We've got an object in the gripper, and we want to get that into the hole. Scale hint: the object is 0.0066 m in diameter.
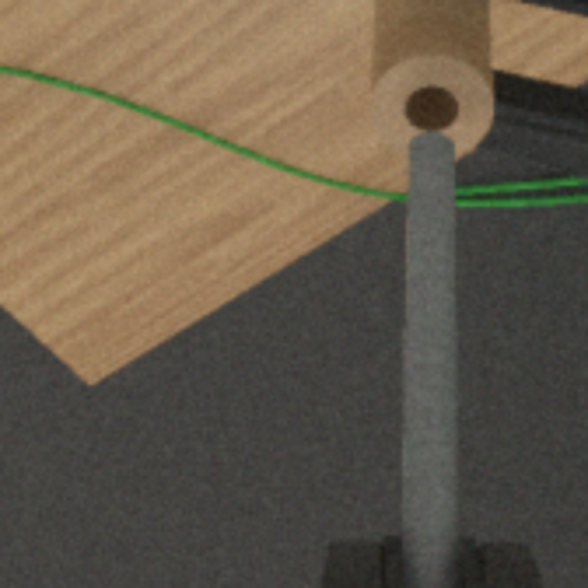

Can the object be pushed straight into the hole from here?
No. Tilt the object's tail end 12° toward the camera, pivoting on its tip. Then guide it straight in.
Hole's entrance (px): (431, 109)
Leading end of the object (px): (431, 147)
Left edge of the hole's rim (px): (404, 109)
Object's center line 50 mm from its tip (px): (429, 470)
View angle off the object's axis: 50°
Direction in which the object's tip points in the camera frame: [0.01, -0.89, 0.45]
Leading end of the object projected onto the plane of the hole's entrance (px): (431, 109)
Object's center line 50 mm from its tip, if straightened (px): (431, 419)
